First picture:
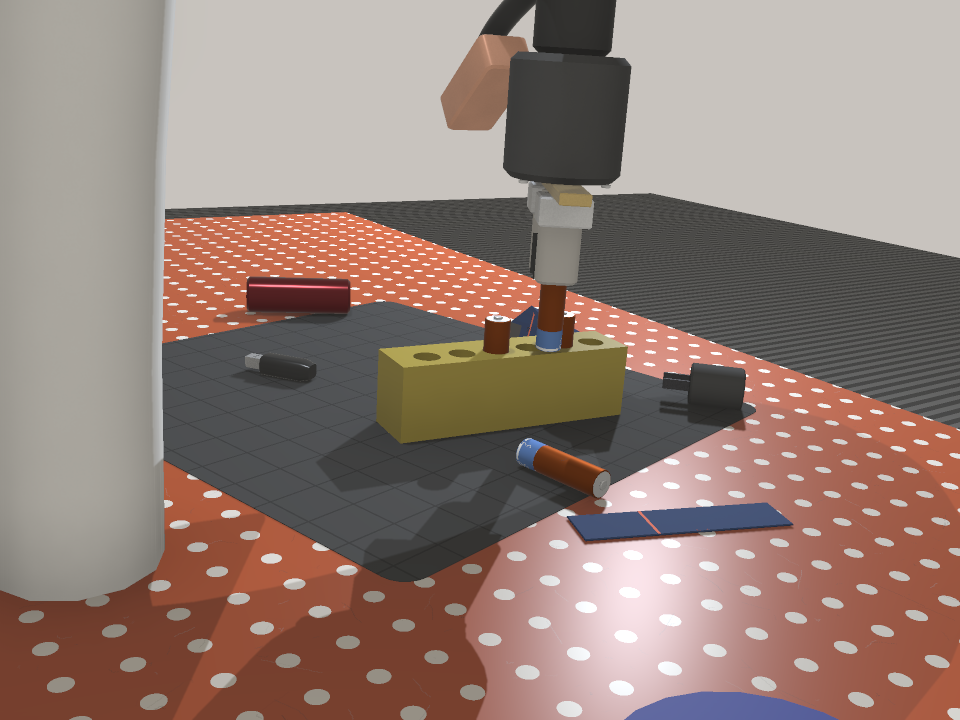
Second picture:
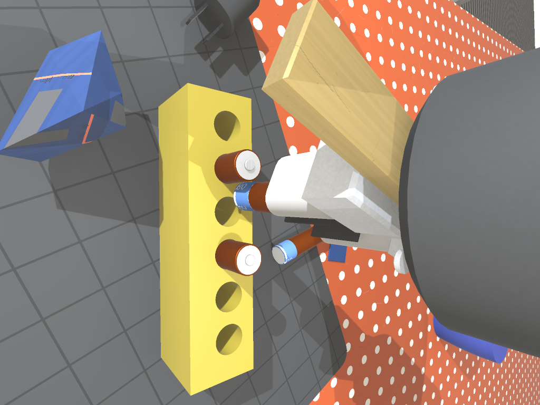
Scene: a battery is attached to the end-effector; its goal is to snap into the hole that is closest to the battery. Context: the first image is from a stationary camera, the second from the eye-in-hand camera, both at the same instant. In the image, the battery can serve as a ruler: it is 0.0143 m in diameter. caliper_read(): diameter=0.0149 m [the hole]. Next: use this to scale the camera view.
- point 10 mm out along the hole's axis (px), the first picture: (530, 330)
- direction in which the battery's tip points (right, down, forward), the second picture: [-0.67, -0.04, 0.74]
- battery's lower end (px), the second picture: (244, 196)
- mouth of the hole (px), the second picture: (228, 211)
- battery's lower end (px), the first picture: (548, 347)
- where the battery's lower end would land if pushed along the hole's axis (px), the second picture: (242, 196)

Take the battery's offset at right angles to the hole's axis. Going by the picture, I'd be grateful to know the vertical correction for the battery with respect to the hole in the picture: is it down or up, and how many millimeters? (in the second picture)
Down, 7.7 mm

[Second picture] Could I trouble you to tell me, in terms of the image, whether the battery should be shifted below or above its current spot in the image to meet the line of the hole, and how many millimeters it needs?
Below, 7.7 mm

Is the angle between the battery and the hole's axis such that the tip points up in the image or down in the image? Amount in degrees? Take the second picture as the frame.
2° up
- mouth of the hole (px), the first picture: (528, 347)
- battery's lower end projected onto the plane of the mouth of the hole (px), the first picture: (547, 350)
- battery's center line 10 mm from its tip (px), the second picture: (257, 196)

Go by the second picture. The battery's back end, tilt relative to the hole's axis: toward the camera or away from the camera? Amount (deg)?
5° away

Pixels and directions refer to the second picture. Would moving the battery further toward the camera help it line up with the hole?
Yes

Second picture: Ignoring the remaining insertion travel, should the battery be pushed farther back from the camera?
No.
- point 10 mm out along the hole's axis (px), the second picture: (239, 212)
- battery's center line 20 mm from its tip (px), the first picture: (551, 314)

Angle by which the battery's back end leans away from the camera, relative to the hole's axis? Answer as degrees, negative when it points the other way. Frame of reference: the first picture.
-5

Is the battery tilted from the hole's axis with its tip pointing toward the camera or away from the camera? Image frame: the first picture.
away
